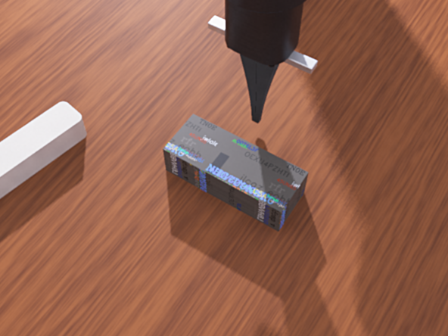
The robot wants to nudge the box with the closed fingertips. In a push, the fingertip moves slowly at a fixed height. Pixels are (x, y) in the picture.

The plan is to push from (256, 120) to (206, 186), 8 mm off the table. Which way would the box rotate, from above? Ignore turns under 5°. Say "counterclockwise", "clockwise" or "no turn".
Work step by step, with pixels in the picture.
In the picture, it goes mostly down.
The center of mass is at (234, 171). Projected to the push's height, it's at (234, 176).
The push's line passes left of the center of mass.
Pushing down, left of the center of mass, turns it counterclockwise.
Answer: counterclockwise
